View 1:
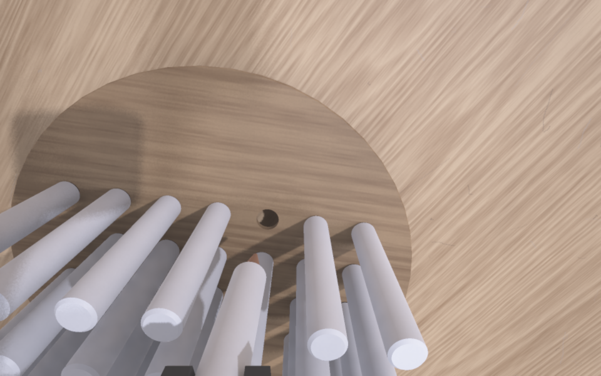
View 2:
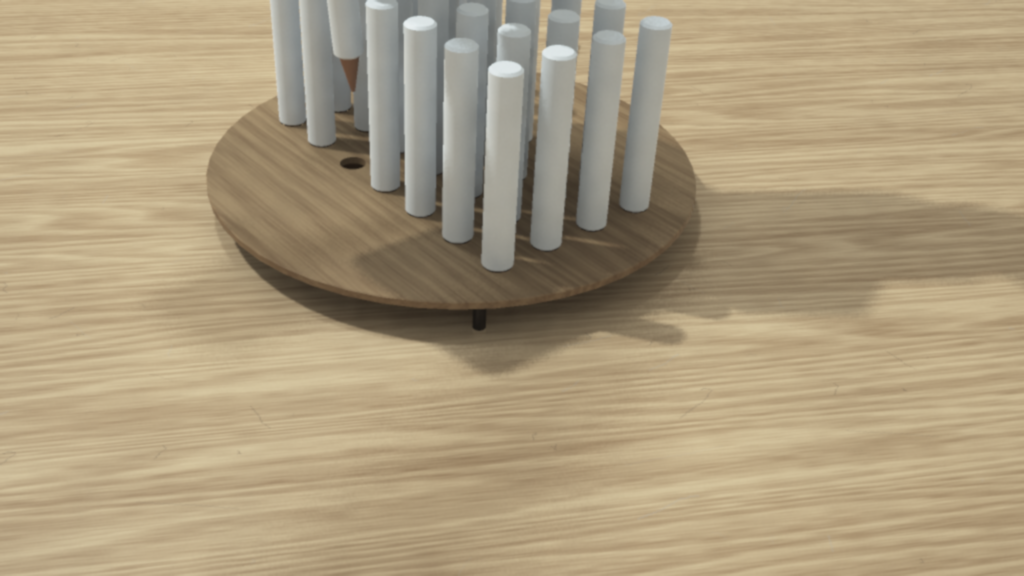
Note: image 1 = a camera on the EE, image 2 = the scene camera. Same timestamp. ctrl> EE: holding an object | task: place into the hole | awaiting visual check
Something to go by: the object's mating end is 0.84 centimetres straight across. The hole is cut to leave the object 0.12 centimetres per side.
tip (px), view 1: (255, 255)
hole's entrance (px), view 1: (267, 219)
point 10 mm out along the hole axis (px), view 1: (265, 228)
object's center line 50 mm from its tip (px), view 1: (232, 338)
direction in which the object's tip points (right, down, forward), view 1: [0.00, -0.26, 0.97]
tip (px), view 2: (353, 91)
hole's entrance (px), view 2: (352, 163)
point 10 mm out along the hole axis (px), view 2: (352, 141)
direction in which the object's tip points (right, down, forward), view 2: [0.02, 0.78, 0.63]
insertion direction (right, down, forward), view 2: [-0.04, 0.82, 0.57]
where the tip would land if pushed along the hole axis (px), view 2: (356, 165)
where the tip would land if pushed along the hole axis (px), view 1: (263, 219)

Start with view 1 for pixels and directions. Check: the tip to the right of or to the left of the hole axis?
left

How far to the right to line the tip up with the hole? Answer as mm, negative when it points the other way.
+2.1

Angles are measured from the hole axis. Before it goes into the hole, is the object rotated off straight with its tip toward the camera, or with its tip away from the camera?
It's rotated with its tip away from the camera.

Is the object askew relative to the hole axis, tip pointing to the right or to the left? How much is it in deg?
right, 1°

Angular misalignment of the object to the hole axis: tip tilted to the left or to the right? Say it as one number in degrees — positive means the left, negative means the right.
-1

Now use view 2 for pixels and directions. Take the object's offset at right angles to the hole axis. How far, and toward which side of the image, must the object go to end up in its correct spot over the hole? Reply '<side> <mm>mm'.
left 1.3mm

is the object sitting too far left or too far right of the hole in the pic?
too far right

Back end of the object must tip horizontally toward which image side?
Right
